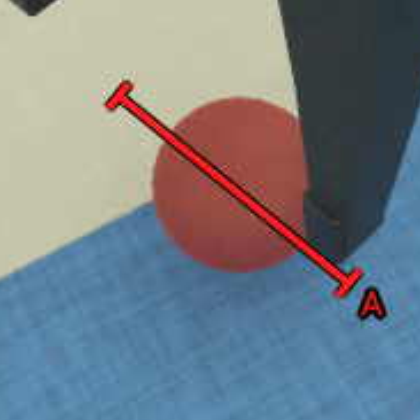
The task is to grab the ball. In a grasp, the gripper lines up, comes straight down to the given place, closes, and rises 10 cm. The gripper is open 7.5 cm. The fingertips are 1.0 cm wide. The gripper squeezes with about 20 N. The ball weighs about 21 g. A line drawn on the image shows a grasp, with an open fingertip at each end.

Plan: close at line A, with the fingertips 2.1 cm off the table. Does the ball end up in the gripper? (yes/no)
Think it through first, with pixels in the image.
Open fingertips: [118, 95] and [348, 283]
Way in: clear.
The fingers overlap it by 1.9 cm from their tips.
Width at the pads: 3.9 cm
Once gripped, the pads press on it about 10° from head-on.
Weight: about 21 g
Center of mass: [241, 184], 0.2 cm horizontally from the middle of where it's gripped
The pads can hold that.
Answer: yes
